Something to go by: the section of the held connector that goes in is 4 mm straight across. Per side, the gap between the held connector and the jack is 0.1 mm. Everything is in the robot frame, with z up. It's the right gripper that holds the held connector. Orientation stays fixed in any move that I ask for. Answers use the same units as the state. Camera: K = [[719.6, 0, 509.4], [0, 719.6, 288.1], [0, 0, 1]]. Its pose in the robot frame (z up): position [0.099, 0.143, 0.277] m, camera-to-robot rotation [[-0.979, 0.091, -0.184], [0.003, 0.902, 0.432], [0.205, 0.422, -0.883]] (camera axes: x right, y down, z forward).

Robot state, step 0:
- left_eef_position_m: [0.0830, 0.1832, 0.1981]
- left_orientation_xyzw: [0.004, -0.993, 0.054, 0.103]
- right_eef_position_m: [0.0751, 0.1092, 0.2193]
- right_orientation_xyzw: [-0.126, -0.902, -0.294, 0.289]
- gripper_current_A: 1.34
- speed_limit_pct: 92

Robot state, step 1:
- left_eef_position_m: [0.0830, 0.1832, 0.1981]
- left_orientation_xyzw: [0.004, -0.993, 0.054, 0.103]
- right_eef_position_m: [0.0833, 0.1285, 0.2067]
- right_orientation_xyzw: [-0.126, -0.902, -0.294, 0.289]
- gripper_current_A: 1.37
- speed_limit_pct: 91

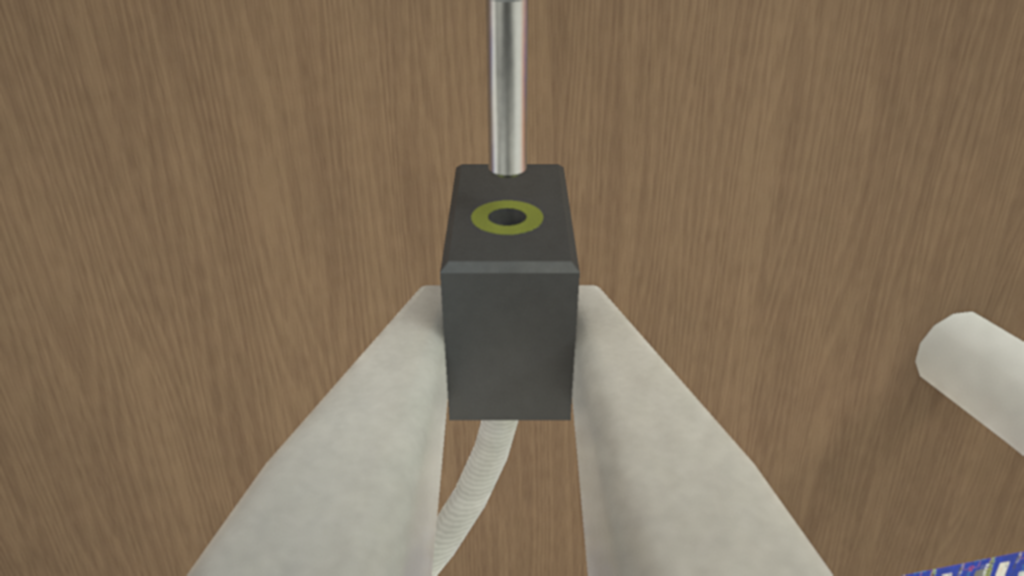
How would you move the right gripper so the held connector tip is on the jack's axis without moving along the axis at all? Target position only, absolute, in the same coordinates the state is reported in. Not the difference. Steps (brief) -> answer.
Now at [0.0833, 0.1285, 0.2067]
Move by [0.0000, 0.0000, -0.0001]
x: 0.0833 + 0.0000 = 0.0833
y: 0.1285 + 0.0000 = 0.1285
z: 0.2067 - 0.0001 = 0.2066
Answer: [0.0833, 0.1285, 0.2066]
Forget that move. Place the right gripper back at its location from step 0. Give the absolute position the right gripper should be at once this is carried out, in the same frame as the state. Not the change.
[0.0751, 0.1092, 0.2193]
